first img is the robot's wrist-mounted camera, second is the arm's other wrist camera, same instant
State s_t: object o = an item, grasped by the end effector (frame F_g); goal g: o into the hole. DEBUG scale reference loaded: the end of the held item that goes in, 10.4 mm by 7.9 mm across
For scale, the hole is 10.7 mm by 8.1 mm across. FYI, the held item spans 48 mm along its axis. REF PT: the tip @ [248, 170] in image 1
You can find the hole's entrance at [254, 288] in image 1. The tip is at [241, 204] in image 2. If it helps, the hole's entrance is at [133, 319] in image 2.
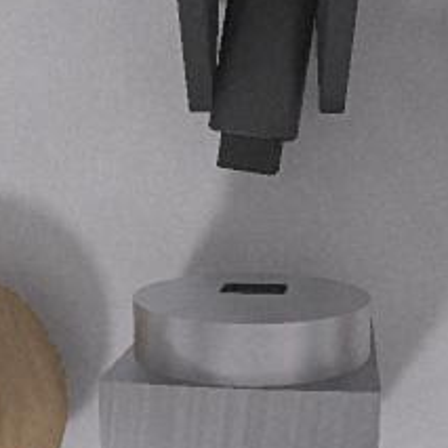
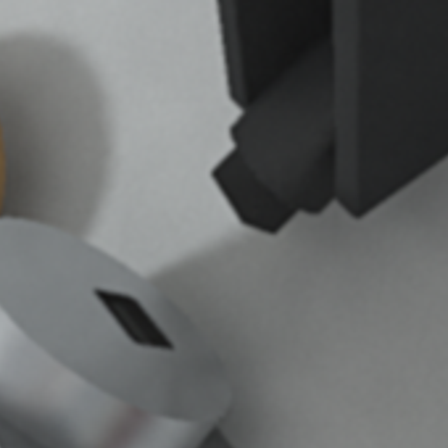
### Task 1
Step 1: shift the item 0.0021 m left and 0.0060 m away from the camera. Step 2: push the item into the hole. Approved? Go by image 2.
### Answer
No. That move goes the wrong way. Tilt the item's tail end 6 degrees left and 5 degrees away from the camera, pivoting on its tip. Twist it 3 degrees counterclockwise, as seen from its tail end. Move the item 0.0021 m left and 0.0060 m toward the camera. Then slide it straight in.

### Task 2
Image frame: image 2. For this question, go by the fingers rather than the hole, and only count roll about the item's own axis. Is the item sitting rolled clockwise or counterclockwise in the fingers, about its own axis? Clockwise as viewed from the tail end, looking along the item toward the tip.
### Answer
Clockwise
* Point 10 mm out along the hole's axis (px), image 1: [254, 231]
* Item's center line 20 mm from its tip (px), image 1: [264, 58]
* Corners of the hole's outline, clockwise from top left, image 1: [226, 283], [286, 284], [283, 294], [220, 292]
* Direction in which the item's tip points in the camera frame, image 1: [-0.14, 0.99, 0.04]
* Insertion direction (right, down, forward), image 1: [-0.01, 1.00, 0.03]
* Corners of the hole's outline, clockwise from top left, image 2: [93, 289], [133, 297], [174, 348], [134, 342]
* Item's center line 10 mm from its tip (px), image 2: [291, 154]
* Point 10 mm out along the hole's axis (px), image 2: [177, 262]
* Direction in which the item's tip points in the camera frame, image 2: [-0.69, 0.68, 0.25]
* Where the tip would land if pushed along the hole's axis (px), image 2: [156, 315]
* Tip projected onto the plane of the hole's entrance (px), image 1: [247, 281]

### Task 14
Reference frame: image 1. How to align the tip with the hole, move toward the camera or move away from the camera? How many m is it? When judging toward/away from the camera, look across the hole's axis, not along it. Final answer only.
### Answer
0.0063 m toward

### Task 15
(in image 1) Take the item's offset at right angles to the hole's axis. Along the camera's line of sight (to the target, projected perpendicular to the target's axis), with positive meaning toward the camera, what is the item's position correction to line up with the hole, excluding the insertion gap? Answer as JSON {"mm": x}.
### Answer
{"mm": 6.3}

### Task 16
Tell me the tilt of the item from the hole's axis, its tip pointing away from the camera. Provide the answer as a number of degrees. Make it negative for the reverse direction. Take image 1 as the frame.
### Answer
1

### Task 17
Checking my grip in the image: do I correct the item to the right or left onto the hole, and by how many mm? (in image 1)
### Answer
Right, 1.2 mm

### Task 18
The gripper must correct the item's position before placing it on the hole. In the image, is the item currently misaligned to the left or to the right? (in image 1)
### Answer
To the left

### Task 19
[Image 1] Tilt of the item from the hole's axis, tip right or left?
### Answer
Left

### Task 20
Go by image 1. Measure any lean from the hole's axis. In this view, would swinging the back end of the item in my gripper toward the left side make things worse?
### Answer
No
